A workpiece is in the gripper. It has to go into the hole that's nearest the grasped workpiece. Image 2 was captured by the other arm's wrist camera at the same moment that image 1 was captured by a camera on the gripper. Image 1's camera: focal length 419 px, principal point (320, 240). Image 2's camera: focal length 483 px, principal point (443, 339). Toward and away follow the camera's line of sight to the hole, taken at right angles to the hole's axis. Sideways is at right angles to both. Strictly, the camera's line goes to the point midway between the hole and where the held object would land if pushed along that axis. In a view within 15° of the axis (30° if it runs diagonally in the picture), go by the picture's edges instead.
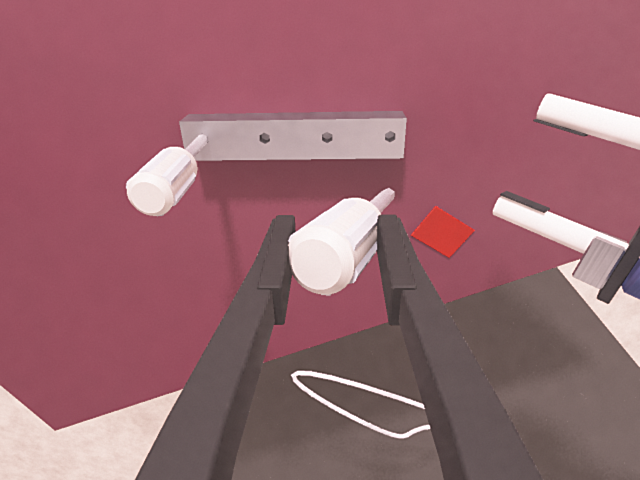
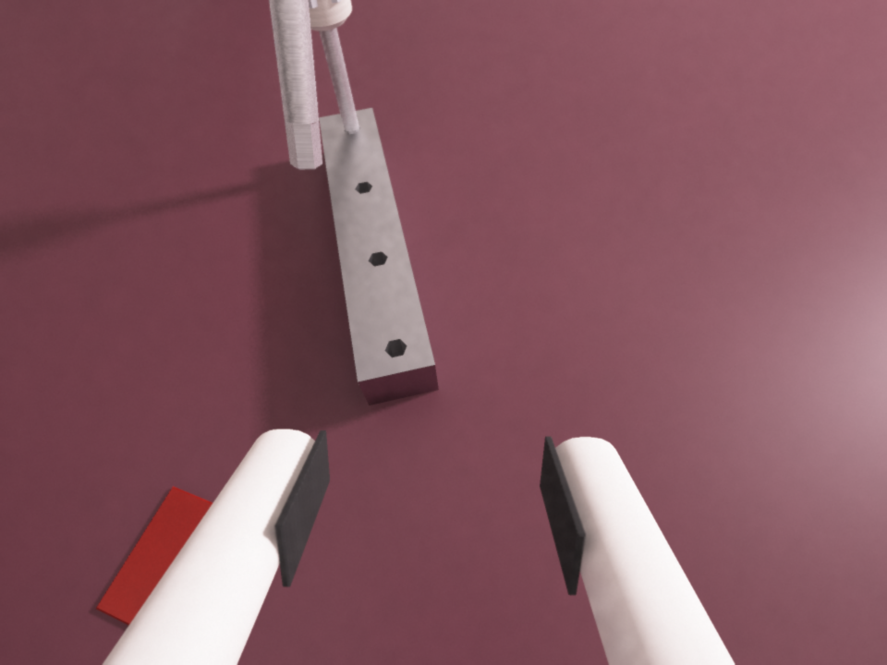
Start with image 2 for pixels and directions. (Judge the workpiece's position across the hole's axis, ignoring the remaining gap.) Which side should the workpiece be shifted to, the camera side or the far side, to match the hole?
The camera side, 9.6 mm.
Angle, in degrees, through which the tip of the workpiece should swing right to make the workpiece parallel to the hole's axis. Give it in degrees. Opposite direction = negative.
13
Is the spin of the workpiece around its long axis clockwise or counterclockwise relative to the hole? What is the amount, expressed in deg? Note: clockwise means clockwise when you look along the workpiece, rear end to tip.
0 degrees
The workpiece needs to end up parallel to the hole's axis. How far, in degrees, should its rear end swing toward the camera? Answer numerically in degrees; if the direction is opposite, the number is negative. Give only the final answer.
18
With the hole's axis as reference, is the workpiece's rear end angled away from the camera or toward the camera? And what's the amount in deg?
away, 18 degrees
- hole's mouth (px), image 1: (390, 136)
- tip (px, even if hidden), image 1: (388, 194)
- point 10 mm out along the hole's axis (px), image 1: (392, 141)
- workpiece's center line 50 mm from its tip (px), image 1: (363, 218)
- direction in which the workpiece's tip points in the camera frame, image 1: [0.36, -0.30, 0.89]
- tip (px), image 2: (306, 165)
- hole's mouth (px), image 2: (396, 348)
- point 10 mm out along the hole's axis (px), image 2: (391, 333)
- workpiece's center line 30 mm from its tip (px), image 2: (289, 8)
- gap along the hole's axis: 74.3 mm
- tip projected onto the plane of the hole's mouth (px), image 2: (367, 333)
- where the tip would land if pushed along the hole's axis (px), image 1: (376, 150)
